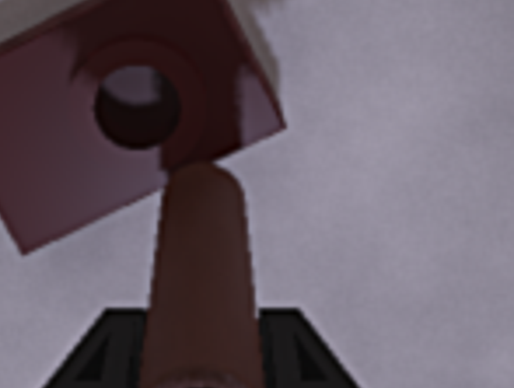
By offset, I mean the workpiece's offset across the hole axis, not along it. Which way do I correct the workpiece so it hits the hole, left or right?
left
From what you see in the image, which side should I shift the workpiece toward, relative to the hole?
The left
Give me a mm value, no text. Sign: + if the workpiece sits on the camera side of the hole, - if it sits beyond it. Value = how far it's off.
-15.9
